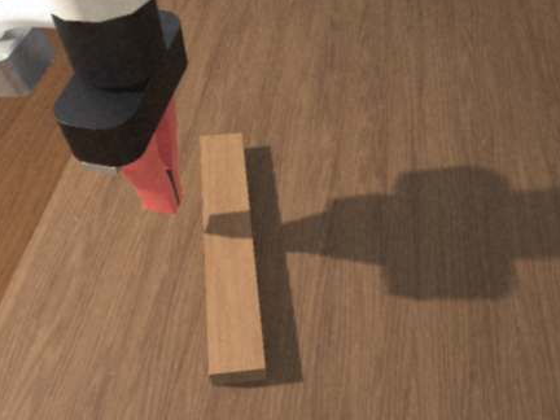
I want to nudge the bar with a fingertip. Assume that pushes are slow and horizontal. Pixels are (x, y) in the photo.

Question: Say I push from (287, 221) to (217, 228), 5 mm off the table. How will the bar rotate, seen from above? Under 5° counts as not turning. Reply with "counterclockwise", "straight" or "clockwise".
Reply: counterclockwise
